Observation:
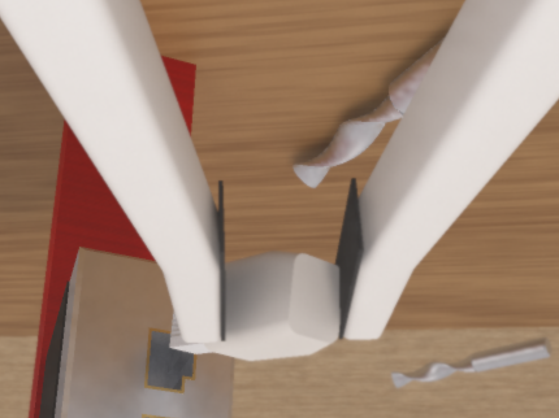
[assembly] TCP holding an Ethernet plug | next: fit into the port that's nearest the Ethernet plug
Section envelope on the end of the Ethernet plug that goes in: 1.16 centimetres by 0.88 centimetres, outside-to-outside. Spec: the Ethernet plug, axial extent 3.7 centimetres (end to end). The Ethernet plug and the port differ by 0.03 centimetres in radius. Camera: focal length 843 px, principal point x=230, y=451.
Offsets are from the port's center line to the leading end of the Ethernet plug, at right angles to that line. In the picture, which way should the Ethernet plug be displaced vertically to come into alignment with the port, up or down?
Down
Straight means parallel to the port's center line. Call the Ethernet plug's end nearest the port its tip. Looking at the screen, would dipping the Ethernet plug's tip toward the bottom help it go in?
Yes
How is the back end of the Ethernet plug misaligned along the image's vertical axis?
Tilted down
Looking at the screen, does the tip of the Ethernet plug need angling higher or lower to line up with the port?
Lower
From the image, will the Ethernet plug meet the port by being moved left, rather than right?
Yes
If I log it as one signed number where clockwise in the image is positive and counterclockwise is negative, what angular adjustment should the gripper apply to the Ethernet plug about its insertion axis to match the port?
3°
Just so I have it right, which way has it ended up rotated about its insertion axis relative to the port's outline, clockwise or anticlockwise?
Anticlockwise
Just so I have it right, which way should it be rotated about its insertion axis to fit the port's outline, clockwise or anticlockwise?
Clockwise
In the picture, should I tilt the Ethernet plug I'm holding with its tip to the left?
No
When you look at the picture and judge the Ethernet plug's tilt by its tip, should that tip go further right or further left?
The tip should go further right.
